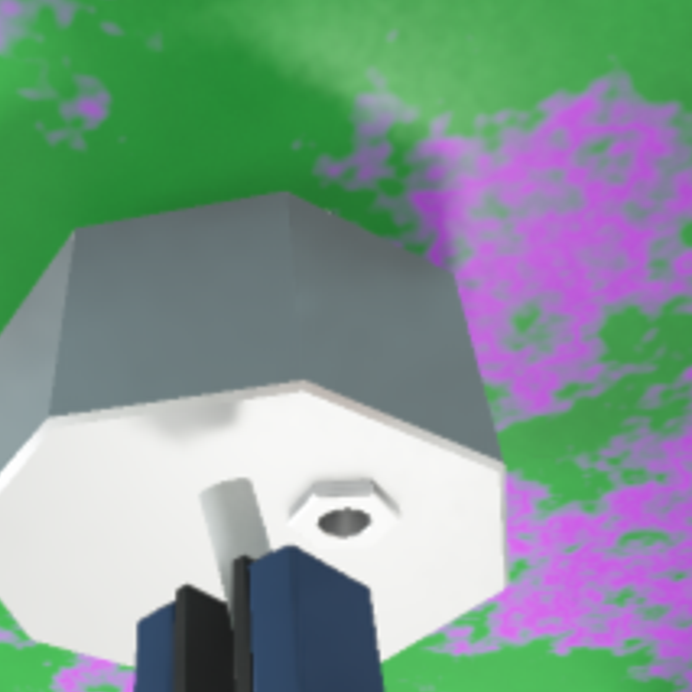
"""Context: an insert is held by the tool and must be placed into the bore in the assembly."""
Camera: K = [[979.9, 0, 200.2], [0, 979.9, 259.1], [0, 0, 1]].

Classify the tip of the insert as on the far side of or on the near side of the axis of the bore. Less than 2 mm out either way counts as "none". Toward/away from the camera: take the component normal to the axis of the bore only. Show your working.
Tip at [225, 489], bore at [344, 523]
Gap along the axis ≈ 5.6 mm
Pushed straight in, it lands at [224, 453]
Its miss has a component of 76.1 px to the near side
Scale that way ≈ 3.96 px/mm
Offset = 76.1 / 3.96 = 19.2 mm
=> Near side

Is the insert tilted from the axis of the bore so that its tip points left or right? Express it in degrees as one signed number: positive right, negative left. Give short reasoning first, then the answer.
Tip at [225, 489]
10 mm back along its center line: [246, 563]
If it were straight, that would be at [226, 557]
The difference has a component of 18.0 px right
At about 7.93 px/mm, that's 18.0 / 7.93 = 2.3 mm
Its tail end leans asin(2.3 / 10) = 13° that way, so its tip points left
=> -13

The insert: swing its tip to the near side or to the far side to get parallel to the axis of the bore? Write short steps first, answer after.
If it were straight, the insert would be seen about 57° from end-on
It's seen about 73° from end-on
Its tail end leans 73 - 57 = 16° to the far side, so its tip points to the near side
=> Far side
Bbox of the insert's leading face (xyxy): [198, 477, 251, 499]
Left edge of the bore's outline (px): [317, 524]
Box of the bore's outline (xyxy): [317, 508, 371, 537]
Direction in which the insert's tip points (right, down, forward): [-0.25, -0.83, 0.50]
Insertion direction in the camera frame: [0.00, -0.69, 0.73]
